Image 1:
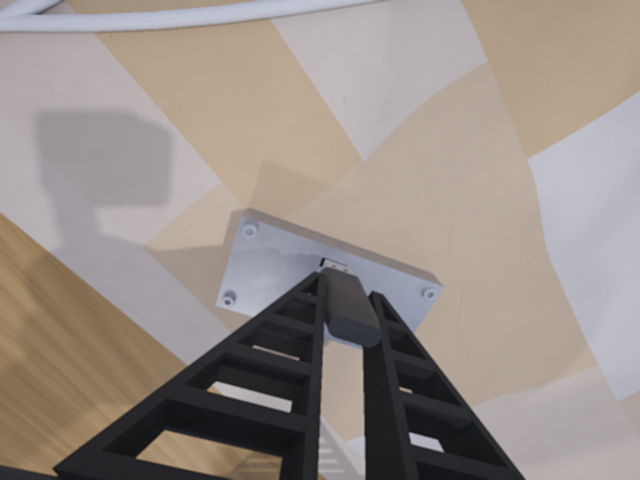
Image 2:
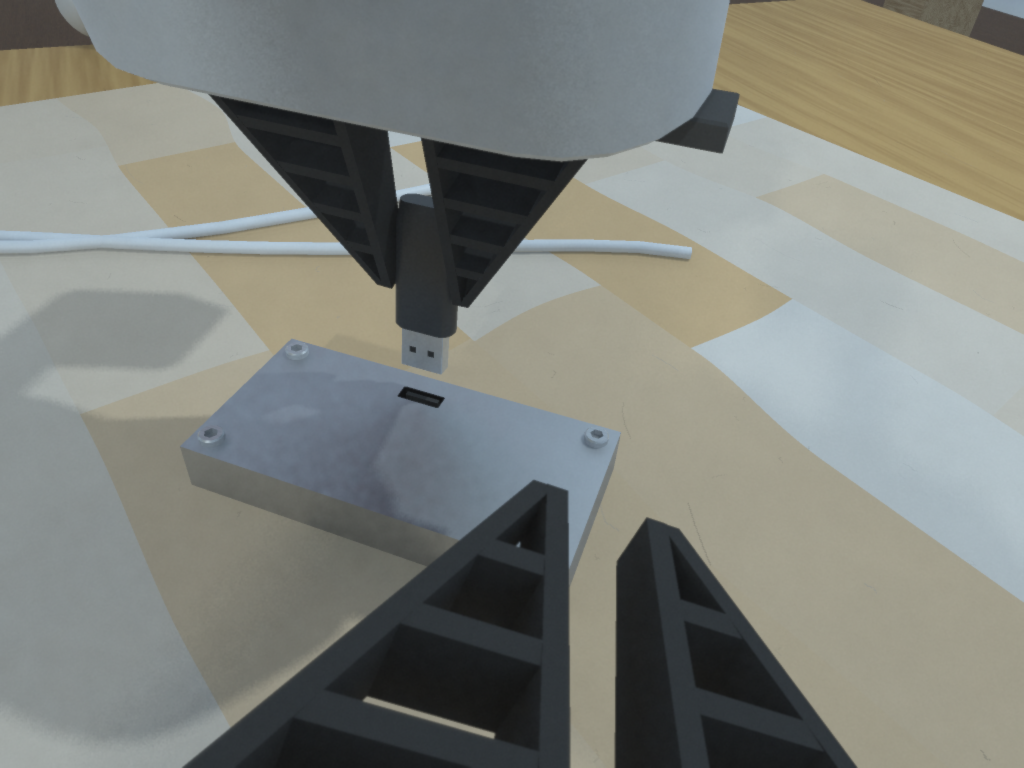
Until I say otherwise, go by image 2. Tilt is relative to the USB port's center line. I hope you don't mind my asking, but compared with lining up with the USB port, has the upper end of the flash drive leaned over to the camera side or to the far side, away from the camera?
Far side
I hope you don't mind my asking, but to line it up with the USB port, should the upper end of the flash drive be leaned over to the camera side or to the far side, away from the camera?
Camera side
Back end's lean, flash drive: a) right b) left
a
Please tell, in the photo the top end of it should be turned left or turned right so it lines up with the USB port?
left
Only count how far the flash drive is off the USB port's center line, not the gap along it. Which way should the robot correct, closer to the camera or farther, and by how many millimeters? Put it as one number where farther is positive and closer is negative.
-3.3 mm
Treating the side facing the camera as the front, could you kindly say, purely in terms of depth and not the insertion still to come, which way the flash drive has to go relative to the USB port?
Toward the front
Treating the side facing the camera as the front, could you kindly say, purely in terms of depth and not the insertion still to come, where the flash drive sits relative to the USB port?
Behind it
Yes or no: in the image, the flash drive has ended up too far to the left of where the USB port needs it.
No
